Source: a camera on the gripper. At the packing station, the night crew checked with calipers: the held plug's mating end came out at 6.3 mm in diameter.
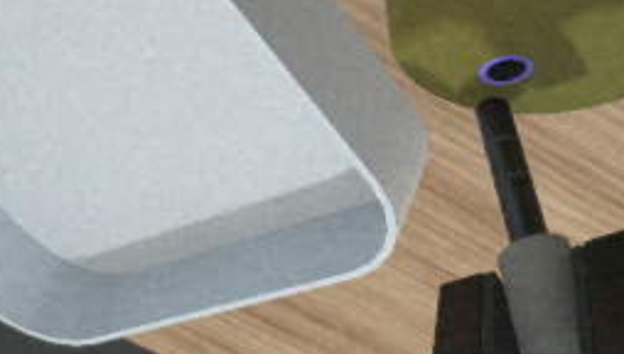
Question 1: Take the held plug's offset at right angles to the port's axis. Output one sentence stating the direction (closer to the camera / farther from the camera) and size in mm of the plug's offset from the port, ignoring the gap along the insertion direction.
The plug is 7 mm farther from the camera.
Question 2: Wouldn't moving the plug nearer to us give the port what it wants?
Yes
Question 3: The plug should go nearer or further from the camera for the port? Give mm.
Nearer, 7 mm.
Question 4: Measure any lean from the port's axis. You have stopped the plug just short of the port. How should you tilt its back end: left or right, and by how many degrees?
Left, 5°
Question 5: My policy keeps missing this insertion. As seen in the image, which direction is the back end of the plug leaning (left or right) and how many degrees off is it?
Right, 5 degrees
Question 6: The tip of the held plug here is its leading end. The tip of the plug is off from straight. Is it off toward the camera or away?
away
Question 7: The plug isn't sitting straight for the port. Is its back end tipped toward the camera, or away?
Toward
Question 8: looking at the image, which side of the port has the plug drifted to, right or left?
left
